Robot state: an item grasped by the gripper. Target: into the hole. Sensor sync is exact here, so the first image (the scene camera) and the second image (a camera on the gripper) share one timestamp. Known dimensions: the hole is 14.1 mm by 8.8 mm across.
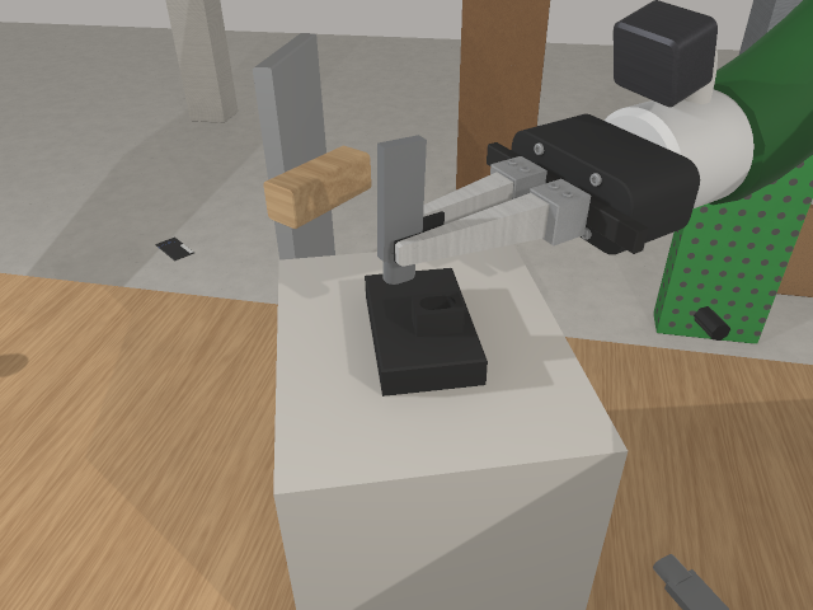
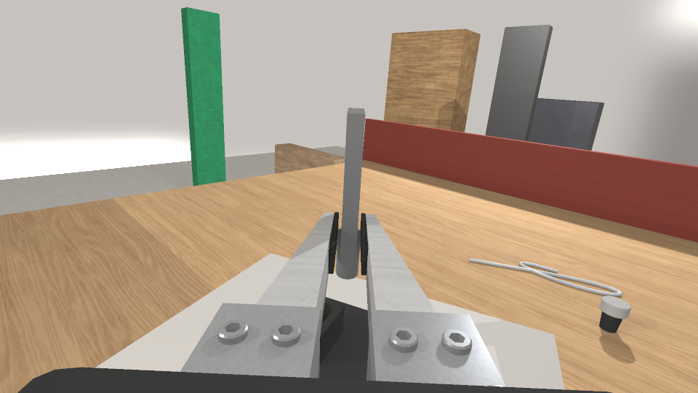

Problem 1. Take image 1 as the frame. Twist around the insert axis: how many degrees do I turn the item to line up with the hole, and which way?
23°, clockwise

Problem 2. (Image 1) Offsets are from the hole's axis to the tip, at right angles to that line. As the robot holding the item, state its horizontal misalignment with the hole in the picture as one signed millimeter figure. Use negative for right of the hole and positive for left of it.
+15.0 mm

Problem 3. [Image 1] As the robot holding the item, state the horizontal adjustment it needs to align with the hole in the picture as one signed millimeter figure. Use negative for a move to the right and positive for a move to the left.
-15.0 mm

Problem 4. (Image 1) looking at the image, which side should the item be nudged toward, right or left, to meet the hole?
right

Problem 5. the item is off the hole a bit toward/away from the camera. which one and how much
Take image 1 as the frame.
away, 2.1 mm

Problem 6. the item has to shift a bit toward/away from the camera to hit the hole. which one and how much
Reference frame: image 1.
toward, 2.1 mm

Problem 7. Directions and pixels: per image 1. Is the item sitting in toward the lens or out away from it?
out

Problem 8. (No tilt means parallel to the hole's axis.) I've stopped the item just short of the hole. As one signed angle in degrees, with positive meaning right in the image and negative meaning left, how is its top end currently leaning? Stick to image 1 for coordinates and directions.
2°

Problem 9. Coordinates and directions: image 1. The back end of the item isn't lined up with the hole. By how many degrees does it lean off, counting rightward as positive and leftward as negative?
+2°
